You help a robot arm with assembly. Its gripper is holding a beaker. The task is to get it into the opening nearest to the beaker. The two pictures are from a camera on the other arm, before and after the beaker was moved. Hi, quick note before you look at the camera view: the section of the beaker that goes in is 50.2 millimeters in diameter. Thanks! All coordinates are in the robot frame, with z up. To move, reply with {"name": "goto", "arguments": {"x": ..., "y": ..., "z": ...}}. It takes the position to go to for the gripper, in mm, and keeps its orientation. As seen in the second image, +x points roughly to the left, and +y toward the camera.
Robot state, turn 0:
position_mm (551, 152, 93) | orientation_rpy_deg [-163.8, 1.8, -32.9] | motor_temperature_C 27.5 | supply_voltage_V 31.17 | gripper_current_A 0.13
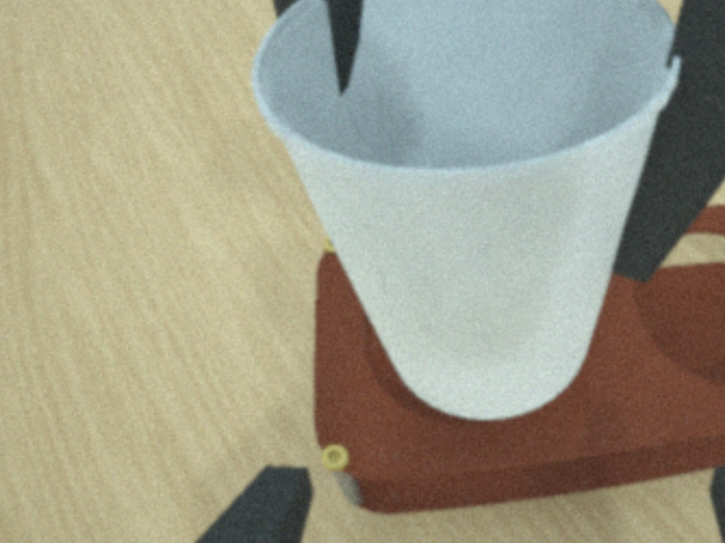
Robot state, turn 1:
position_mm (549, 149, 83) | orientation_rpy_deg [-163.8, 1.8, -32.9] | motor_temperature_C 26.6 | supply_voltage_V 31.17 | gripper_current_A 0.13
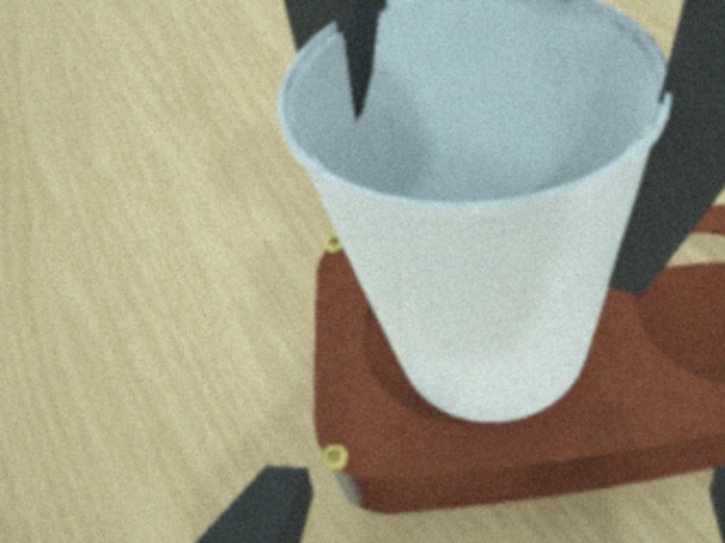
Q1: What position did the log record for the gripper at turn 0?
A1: (551, 152, 93)
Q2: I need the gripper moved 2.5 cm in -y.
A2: {"name": "goto", "arguments": {"x": 549, "y": 124, "z": 83}}
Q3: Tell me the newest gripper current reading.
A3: 0.13 A
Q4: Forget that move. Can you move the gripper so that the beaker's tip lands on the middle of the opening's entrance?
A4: {"name": "goto", "arguments": {"x": 555, "y": 142, "z": 77}}
